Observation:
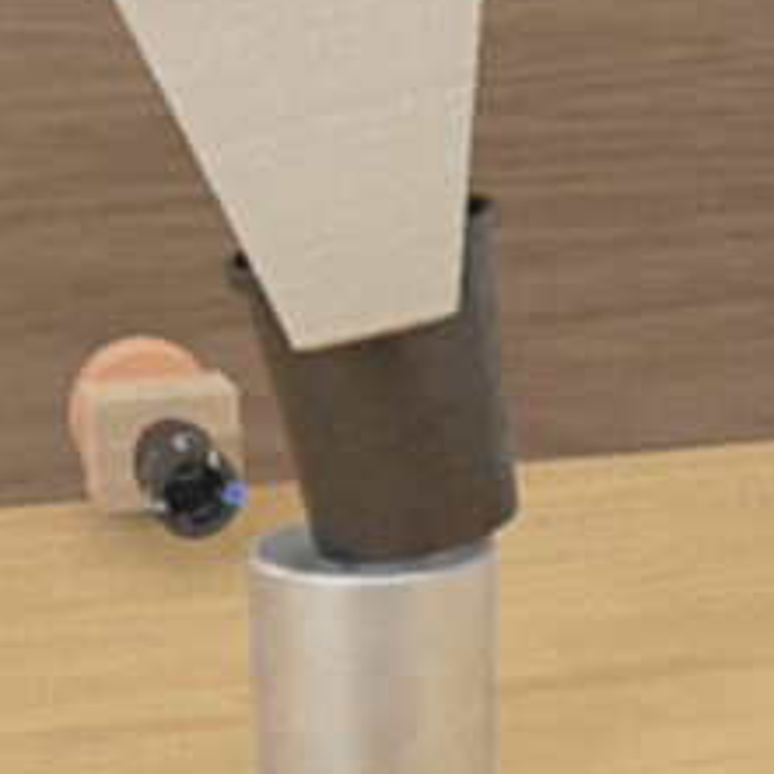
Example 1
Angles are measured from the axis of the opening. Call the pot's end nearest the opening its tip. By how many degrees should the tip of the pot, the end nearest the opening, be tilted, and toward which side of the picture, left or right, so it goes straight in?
11° to the left
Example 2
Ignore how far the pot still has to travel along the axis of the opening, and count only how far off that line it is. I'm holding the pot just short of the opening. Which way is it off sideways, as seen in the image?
Right.
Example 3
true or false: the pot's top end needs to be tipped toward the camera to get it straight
false
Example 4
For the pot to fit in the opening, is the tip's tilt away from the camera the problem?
Yes
